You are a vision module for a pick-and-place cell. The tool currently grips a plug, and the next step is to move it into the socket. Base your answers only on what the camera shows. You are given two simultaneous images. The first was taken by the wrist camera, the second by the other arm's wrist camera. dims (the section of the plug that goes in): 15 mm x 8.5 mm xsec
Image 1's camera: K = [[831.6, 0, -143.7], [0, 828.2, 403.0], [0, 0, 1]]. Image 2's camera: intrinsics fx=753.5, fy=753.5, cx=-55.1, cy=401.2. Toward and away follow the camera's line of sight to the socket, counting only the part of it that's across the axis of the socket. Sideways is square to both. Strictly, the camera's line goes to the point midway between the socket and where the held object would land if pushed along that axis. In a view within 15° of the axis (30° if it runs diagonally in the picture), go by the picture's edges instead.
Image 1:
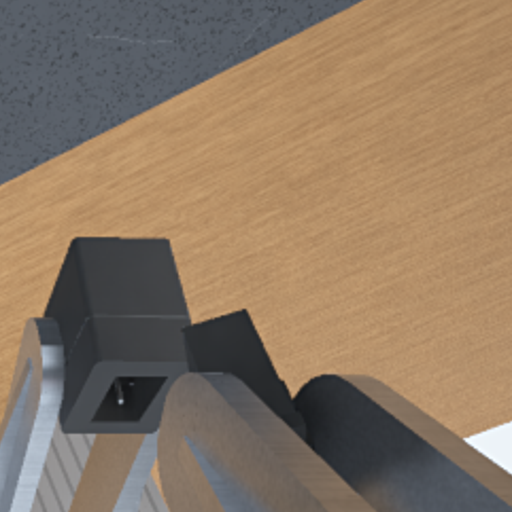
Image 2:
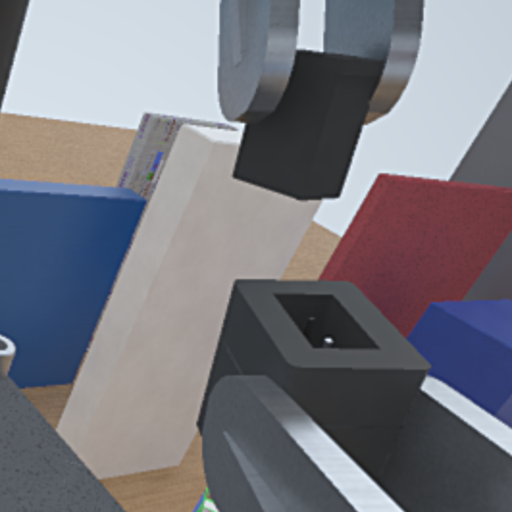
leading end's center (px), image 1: [216, 348]
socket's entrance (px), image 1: [127, 400]
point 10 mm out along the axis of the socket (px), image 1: [138, 450]
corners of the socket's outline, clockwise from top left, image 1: [115, 376], [168, 377], [138, 422], [90, 421]
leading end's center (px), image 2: [283, 188]
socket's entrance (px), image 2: [323, 319]
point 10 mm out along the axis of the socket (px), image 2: [347, 253]
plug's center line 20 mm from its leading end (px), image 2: [322, 54]
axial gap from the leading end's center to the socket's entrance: 8.6 mm
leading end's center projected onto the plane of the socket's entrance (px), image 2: [269, 237]
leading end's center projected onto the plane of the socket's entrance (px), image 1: [203, 301]

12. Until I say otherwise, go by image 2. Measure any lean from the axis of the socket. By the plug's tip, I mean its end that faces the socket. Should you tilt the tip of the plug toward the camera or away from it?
away

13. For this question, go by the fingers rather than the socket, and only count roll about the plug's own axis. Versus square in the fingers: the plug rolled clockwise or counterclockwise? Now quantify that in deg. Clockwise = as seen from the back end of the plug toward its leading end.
counterclockwise, 25°

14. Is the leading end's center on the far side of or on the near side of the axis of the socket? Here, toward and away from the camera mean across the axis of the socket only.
far side

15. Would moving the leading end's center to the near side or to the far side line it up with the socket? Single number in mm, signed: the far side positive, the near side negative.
-26.4

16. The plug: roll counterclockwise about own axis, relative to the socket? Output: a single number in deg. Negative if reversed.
25

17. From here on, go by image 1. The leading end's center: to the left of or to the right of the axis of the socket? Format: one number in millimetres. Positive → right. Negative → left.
14.7

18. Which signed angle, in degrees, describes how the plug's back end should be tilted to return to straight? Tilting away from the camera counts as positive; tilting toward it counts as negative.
+4°

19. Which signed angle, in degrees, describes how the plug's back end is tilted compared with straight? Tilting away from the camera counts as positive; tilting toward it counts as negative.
-4°
